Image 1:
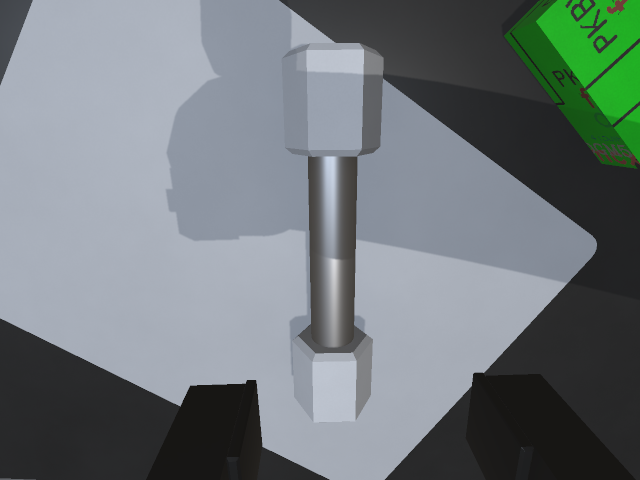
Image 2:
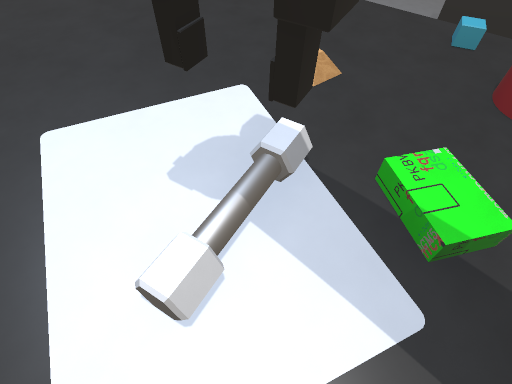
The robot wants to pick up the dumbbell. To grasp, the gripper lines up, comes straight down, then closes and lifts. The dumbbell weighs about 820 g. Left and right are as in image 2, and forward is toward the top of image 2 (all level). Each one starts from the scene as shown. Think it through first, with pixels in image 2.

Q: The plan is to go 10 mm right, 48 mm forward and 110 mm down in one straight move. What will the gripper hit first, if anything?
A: Path of the gripper's tip: [235, 77] to [253, 160]
Height above the table: 131 mm to 21 mm
After 107 mm, a finger hits the dumbbell at [283, 158].
Answer: The dumbbell

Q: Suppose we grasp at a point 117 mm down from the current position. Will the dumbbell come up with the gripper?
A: Open fingertips: [216, 195] and [267, 220]
Their height above the table: 14 mm
Way in: clear.
The fingers overlap it by 18 mm from their tips.
Width at the pads: 23 mm
Once gripped, the pads press on it head-on.
Weight: about 820 g
Center of mass: [238, 202], 0 mm horizontally from the middle of where it's gripped
The pads can hold that.
Answer: Yes
